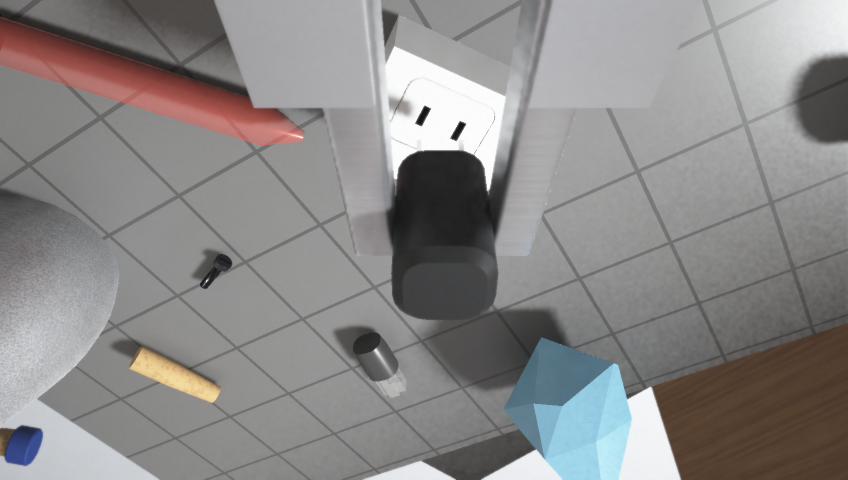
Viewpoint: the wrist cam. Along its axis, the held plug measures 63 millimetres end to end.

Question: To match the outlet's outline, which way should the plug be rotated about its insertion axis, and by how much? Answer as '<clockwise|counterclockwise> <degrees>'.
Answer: clockwise 25.0

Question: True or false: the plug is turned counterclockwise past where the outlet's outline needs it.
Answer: True

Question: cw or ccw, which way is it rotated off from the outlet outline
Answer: ccw
